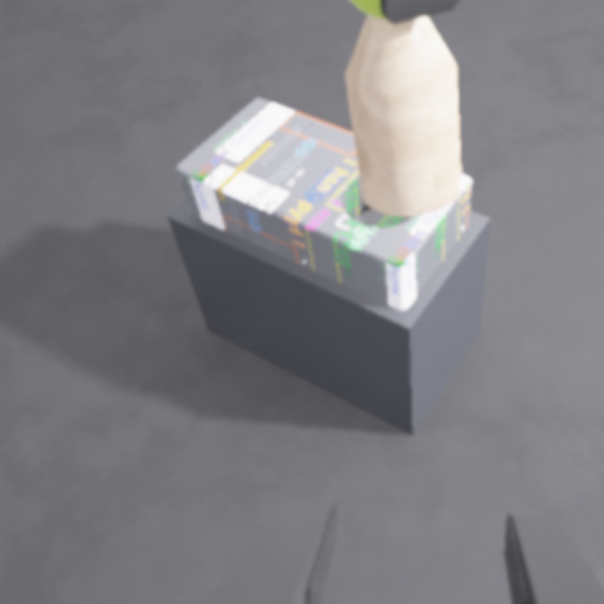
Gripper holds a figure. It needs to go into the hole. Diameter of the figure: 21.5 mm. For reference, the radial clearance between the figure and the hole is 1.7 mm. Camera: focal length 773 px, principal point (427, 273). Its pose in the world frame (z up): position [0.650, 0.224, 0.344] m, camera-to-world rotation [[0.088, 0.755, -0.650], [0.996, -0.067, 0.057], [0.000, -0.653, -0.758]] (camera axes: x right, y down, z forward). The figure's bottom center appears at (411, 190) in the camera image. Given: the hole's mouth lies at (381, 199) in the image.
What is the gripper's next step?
Swing the figure's rear end 3 degrees right and 12 degrees to the near side, pivoting on its bottom. Shift the figure 7.6 mm left and 50.7 mm to the far side. Then slide it straight in.
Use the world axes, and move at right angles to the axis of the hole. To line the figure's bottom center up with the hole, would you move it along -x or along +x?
-x
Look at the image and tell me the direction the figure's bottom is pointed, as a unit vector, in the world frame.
[0.20, 0.05, -0.98]
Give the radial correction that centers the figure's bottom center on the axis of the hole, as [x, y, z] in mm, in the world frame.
[-50.9, -6.1, 0.0]
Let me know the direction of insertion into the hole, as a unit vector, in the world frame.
[0.00, 0.00, -1.00]
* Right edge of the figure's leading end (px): (458, 186)
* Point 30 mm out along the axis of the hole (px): (376, 121)
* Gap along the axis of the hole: 50.8 mm
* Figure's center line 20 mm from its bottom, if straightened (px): (409, 115)
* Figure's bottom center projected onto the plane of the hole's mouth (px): (414, 330)
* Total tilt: 12 degrees
